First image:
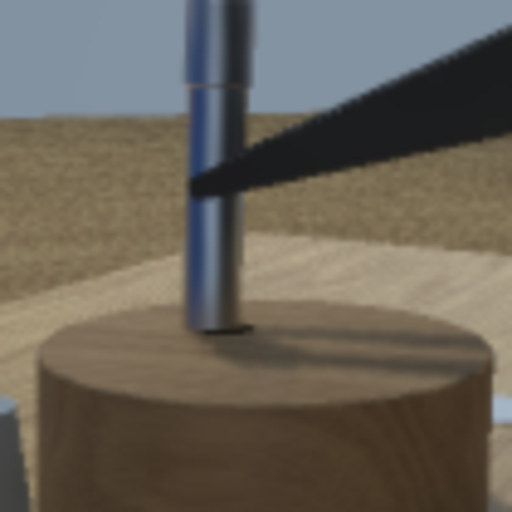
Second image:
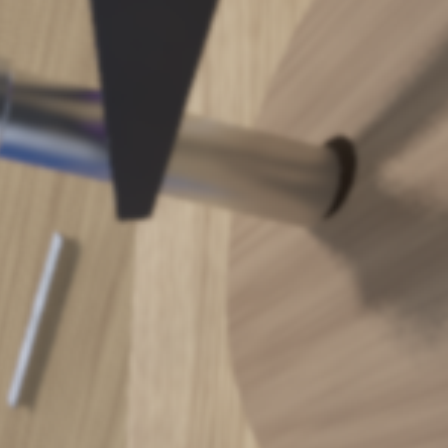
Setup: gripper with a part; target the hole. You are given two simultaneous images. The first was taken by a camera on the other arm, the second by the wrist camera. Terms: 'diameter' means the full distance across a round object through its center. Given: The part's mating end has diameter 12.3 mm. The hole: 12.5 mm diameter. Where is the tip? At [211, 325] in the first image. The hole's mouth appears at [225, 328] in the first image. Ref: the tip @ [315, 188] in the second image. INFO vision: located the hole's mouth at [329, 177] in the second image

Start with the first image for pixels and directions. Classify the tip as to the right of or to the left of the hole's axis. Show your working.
Tip at [211, 325], hole at [225, 328]
Gap along the axis ≈ 0.5 mm
Pushed straight in, it lands at [211, 327]
Its miss has a component of 14.0 px to the left
Scale that way ≈ 4.8 px/mm
Offset = 14.0 / 4.8 = 2.9 mm
Answer: left

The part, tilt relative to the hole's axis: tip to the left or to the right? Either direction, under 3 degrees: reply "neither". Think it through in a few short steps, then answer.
Tip at [211, 325]
50 mm back along its center line: [218, 86]
If it were straight, that would be at [215, 87]
The difference has a component of 2.9 px to the right
At about 4.87 px/mm, that's 2.9 / 4.87 = 0.6 mm
Its rear end leans asin(0.6 / 50) = 1° that way, so its tip points to the left
Answer: neither

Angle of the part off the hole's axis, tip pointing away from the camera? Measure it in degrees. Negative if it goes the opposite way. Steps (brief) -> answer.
If it were straight, the part would be seen about 78° from end-on
It's seen about 81° from end-on
Its rear end leans 81 - 78 = 3° further from the camera, so its tip points nearer to the camera
Answer: -3

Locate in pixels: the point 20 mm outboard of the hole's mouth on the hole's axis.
[227, 234]

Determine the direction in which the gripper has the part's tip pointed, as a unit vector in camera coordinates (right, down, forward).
[-0.04, 1.00, 0.05]

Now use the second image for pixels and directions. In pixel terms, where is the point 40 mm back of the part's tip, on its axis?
[67, 128]

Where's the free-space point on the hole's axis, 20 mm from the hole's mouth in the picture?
[209, 154]

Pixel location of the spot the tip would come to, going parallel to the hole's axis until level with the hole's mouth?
[318, 188]
